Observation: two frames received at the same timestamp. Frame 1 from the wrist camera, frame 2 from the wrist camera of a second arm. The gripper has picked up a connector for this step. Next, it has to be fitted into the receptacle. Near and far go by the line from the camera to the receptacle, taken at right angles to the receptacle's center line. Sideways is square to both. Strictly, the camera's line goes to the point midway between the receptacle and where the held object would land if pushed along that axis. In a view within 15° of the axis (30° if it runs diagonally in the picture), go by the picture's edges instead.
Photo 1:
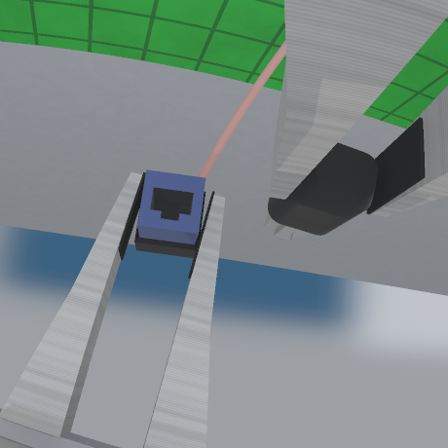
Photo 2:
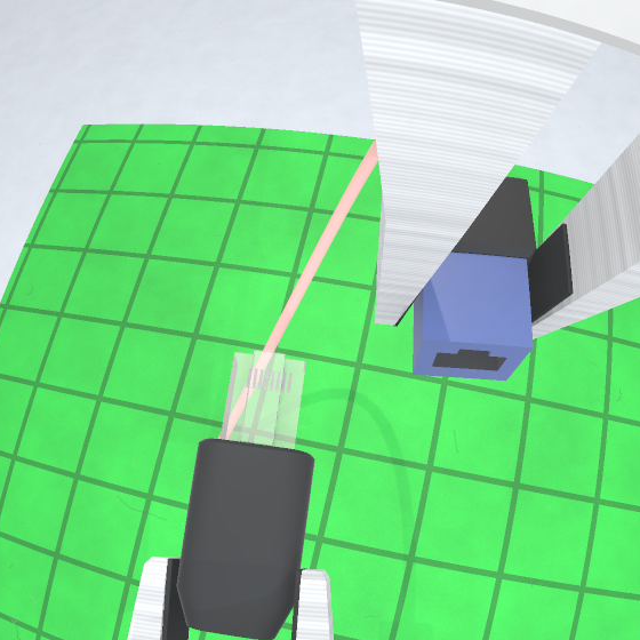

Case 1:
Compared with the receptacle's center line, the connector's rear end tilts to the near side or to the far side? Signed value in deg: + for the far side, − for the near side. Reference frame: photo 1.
1
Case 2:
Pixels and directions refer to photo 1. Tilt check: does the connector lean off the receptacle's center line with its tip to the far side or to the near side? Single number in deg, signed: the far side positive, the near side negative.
-1
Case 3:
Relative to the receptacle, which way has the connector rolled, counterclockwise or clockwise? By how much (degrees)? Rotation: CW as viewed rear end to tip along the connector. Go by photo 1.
7° clockwise
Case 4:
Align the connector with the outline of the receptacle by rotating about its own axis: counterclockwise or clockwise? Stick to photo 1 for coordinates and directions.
Counterclockwise
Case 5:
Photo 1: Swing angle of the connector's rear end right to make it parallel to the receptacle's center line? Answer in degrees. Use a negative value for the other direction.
-2
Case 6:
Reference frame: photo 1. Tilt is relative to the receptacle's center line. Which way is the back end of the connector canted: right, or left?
It's canted right.
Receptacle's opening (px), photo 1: (172, 201)
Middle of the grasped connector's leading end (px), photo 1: (285, 220)
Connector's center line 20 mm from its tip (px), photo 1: (308, 201)
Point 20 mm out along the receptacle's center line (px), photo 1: (174, 178)
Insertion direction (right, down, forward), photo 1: [-0.05, 0.14, 0.99]
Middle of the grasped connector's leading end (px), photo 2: (270, 361)
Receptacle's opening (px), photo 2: (468, 362)
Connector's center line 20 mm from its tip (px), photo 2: (253, 481)
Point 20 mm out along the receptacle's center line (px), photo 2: (467, 480)
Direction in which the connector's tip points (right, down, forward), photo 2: [0.14, -0.96, 0.23]
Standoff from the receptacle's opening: 2.6 mm
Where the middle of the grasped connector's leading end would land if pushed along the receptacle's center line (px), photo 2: (272, 347)
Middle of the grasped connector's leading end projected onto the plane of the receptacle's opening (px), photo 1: (283, 222)
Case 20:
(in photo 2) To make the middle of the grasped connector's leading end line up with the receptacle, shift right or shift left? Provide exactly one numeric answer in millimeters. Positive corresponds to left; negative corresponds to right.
-33.2
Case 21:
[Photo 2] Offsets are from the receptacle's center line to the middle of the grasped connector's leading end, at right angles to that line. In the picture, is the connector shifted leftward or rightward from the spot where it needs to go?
It's shifted leftward.
